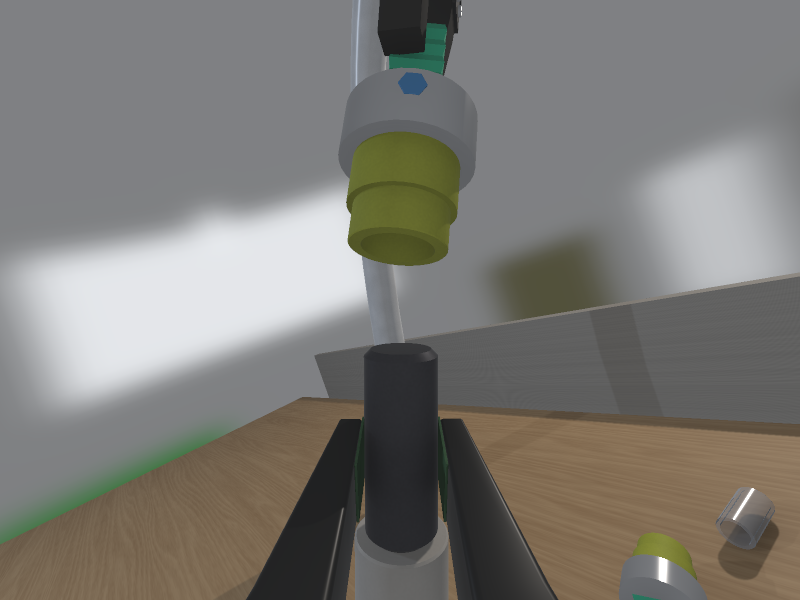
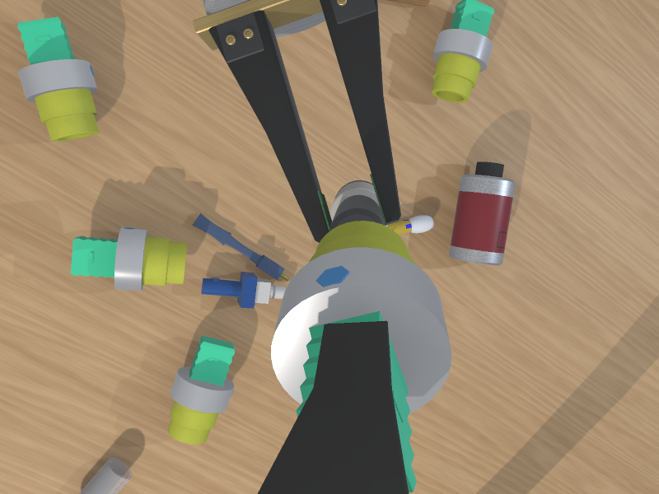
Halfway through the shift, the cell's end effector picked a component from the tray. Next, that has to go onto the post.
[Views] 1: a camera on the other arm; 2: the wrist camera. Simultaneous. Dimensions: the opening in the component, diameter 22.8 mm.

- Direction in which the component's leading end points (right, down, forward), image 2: [0.06, -0.50, 0.87]
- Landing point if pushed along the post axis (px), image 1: (398, 346)

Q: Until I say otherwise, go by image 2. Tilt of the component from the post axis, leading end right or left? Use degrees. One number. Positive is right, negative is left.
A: 0
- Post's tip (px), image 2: (357, 238)
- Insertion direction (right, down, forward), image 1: [0.00, 1.00, 0.05]

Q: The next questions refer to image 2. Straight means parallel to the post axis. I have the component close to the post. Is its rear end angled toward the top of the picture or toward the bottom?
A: Bottom

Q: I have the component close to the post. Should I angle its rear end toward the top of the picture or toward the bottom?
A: Top
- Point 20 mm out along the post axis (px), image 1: (400, 281)

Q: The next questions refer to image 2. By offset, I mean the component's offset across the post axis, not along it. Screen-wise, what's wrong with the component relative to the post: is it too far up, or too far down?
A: It's too far down on the screen.

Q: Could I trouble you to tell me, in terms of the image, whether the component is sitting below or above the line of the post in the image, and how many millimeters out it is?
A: Below, 2.7 mm
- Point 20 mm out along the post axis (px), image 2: (356, 248)
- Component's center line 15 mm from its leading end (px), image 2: (361, 289)
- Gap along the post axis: 30.1 mm
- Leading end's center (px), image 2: (361, 263)
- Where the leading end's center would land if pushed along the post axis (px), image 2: (362, 245)
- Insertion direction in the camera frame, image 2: [0.06, -0.19, 0.98]
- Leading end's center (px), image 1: (397, 248)
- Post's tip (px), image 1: (400, 348)

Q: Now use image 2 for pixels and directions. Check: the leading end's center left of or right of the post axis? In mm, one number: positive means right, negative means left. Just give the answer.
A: 1.7

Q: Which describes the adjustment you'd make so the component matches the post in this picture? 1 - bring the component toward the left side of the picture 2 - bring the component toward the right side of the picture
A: 1
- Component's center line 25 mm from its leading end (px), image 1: (405, 176)
